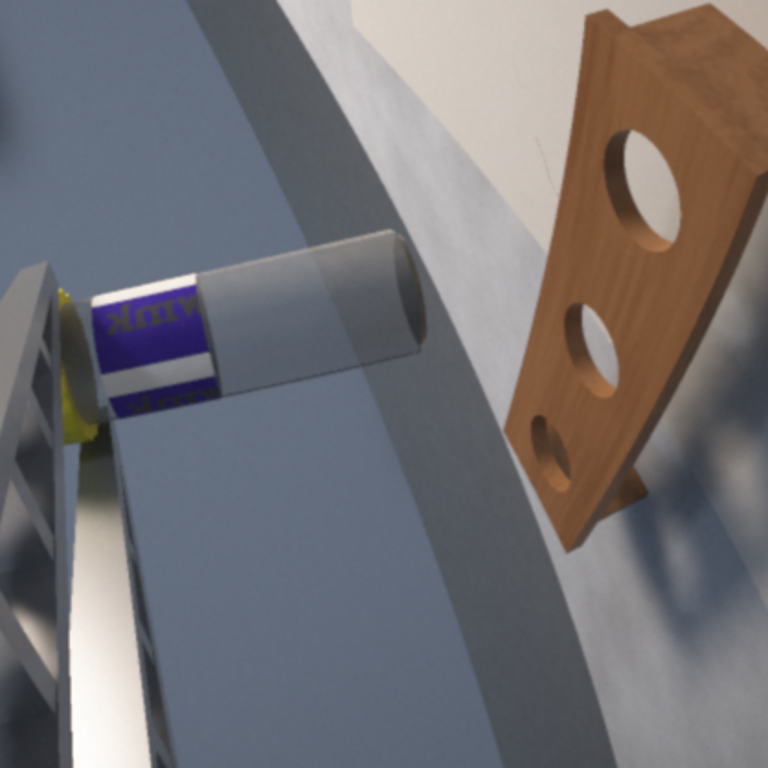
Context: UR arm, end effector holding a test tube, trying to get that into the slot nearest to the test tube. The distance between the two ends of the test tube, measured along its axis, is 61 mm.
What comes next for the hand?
Swing the test tube's tail end 7° toward the bottom of the picture and 5° nearer to the camera, pivoting on its tip. Move the test tube 1.0 mm toward the top of the picture and 0.9 mm nearer to the camera. Then push it straight in.

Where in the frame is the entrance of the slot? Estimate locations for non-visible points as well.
(640, 191)

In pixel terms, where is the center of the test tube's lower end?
(409, 290)

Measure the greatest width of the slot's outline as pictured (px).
127 px

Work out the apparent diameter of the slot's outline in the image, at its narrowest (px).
67 px

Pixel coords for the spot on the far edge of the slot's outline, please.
(611, 203)

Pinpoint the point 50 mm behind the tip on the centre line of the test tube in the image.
(77, 364)

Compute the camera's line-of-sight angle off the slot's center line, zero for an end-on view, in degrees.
55°

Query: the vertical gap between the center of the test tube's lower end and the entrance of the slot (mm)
43.6 mm

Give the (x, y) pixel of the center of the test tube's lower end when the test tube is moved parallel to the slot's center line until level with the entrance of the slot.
(639, 198)

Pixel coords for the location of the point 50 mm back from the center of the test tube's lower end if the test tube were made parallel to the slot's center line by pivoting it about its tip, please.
(83, 407)
